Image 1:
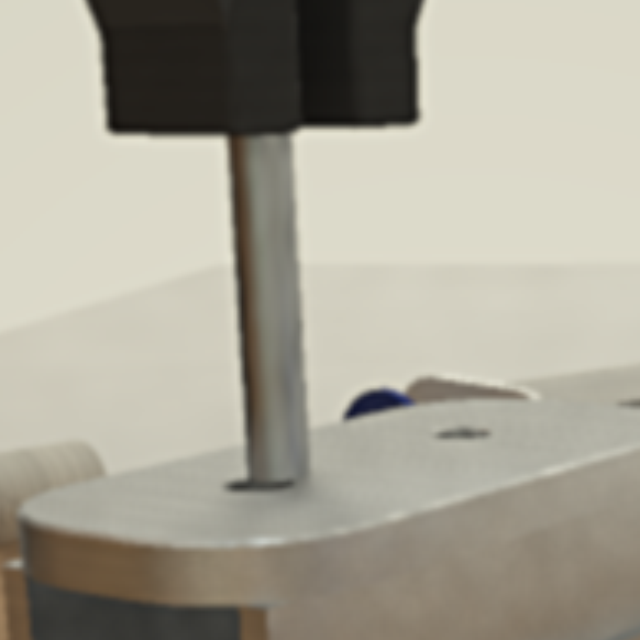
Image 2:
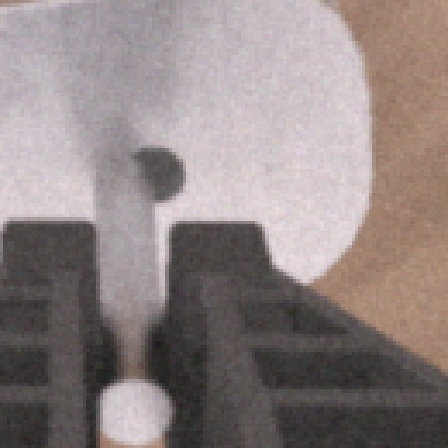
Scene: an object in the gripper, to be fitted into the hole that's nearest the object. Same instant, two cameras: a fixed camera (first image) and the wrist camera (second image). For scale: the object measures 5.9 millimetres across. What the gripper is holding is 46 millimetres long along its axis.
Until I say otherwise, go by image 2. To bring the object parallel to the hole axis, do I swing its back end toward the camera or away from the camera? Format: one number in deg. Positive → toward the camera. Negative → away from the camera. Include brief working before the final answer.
If it were straight, the object would be seen about 21° from end-on
It's seen about 23° from end-on
Its back end leans 23 - 21 = 2° away from the camera, so its tip points toward the camera
So: 2
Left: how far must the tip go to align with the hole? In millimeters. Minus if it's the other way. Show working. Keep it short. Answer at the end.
Tip at [123, 183], hole at [154, 176]
Gap along the axis ≈ 0.2 mm
Pushed straight in, it lands at [123, 182]
Its miss has a component of 31.6 px left
Scale that way ≈ 9.81 px/mm
Offset = 31.6 / 9.81 = 3.2 mm
So: -3.2
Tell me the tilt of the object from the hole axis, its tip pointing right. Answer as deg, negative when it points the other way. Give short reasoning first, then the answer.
Tip at [123, 183]
30 mm back along its center line: [129, 318]
If it were straight, that would be at [135, 310]
The difference has a component of 6.4 px left
At about 11.59 px/mm, that's 6.4 / 11.59 = 0.6 mm
Its back end leans asin(0.6 / 30) = 1° that way, so its tip points right
So: 1
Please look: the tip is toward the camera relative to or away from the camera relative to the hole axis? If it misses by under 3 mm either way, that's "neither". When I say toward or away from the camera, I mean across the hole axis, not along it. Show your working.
Image 2: tip at [123, 183], hole at [154, 176]
Image 1: tip at [279, 476], hole at [258, 485]
Let g be the gap along the axis, d the offset away from image 2's camera, and s the offset to the right in image 2
s ≈ -3.2 mm
In image 2 it looks 0.3 mm out along the axis: 0.36 g + 0.93 d + 0.02 s = 0.3
In image 1 it looks 0.7 mm out along the axis: 0.98 g + 0.13 d - 0.14 s = 0.7
Solving: g = 0.2 mm, d = 0.3 mm
So: neither
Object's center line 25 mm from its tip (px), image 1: [263, 198]
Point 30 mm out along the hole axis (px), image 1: [239, 145]
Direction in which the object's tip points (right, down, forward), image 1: [0.04, 0.96, 0.27]
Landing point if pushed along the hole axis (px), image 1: [279, 478]
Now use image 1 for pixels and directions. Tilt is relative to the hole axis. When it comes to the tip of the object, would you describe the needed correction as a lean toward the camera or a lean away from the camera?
Away
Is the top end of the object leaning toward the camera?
No
